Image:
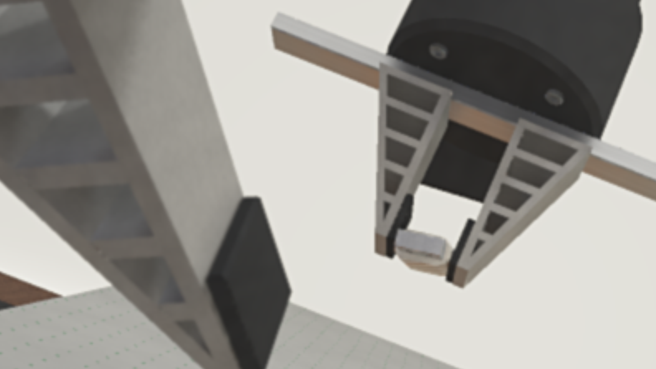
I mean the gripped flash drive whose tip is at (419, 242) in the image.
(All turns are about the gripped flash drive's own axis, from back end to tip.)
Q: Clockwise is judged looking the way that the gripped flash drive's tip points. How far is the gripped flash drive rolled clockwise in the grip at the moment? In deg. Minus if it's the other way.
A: 9.5

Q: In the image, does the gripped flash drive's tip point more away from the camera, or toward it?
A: toward
